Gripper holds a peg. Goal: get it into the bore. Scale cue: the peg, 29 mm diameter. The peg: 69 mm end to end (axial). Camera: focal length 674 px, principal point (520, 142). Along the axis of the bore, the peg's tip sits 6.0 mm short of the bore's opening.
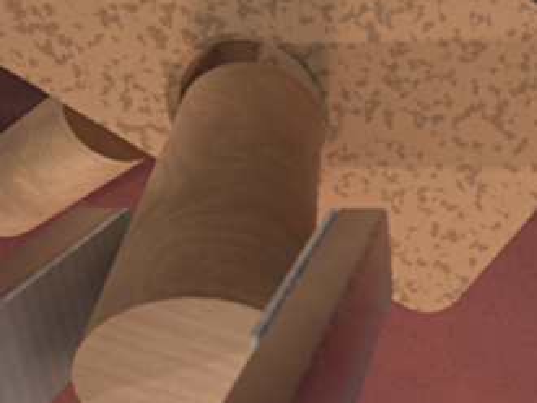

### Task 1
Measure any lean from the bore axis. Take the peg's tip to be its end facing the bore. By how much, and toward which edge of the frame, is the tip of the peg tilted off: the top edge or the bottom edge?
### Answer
10° toward the top edge
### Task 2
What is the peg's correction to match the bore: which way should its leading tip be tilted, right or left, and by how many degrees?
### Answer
Right, 11 degrees
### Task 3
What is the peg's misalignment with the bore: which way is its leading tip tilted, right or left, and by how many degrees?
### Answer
Left, 11 degrees
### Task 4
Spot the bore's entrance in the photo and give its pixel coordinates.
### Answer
(248, 111)
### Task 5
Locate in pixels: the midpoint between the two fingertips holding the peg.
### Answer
(237, 254)
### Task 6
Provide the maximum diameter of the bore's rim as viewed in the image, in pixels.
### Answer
150 px
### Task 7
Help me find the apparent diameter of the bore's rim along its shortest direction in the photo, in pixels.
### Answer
127 px
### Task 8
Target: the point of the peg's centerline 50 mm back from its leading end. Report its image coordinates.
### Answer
(217, 281)
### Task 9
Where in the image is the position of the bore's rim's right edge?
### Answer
(319, 110)
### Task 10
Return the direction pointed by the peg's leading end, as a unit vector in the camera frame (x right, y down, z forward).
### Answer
[-0.22, -0.52, 0.82]
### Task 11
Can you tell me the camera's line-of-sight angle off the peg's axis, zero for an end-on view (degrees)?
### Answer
31°
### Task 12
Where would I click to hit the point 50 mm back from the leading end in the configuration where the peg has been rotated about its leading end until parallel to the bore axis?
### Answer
(141, 241)
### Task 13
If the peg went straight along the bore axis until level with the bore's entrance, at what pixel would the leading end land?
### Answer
(262, 113)
